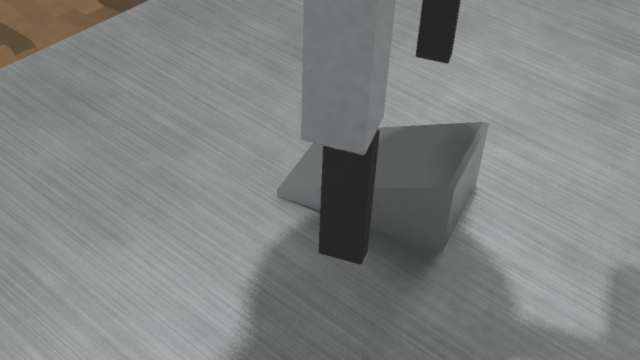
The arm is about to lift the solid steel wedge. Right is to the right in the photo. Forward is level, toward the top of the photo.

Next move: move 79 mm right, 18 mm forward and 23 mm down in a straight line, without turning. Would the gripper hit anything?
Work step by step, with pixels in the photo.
Path of the gripper's tip: [394, 140] to [622, 168]
Height above the table: 37 mm to 14 mm
Nothing is in the way.
Answer: No.
